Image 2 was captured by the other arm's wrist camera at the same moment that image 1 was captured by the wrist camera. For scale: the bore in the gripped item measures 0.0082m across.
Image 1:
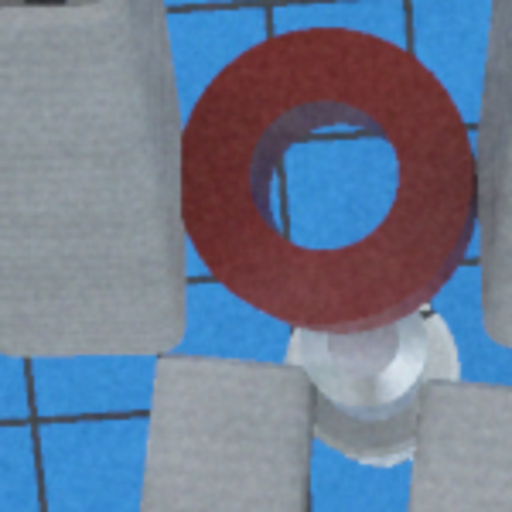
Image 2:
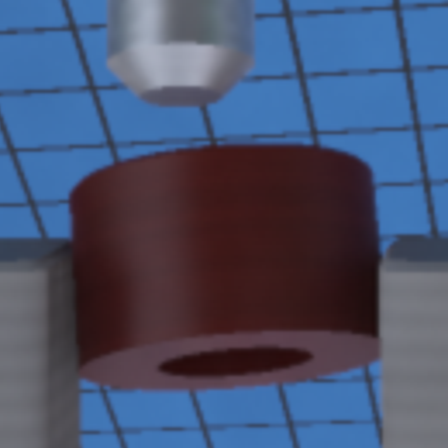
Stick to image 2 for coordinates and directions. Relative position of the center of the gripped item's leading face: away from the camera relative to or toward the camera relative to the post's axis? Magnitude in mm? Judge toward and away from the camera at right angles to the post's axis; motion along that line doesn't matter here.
away, 8.4 mm
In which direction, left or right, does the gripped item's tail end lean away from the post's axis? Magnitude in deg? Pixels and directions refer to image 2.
right, 3.9 degrees
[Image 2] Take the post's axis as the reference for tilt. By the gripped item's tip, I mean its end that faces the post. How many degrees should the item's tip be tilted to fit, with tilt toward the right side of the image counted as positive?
3.9°
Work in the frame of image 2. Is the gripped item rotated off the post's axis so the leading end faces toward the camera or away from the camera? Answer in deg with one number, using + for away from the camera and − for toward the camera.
+0.4
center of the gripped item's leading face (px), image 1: (339,194)
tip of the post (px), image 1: (363,341)
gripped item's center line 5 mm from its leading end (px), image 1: (331,184)
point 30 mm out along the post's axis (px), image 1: (352,306)
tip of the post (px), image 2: (181,96)
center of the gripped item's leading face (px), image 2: (220,181)
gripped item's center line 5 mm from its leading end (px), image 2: (228,274)
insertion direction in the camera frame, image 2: [0.00, -0.90, 0.44]
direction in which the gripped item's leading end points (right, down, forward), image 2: [-0.07, -0.89, 0.44]
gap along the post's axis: 2.4 mm
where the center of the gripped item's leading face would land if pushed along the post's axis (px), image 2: (220,137)
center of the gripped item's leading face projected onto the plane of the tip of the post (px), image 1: (341,199)
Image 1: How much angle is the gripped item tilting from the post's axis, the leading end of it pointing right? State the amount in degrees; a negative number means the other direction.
+3.9
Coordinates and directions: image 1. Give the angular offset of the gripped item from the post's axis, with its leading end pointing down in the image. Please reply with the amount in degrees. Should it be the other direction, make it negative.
-0.1
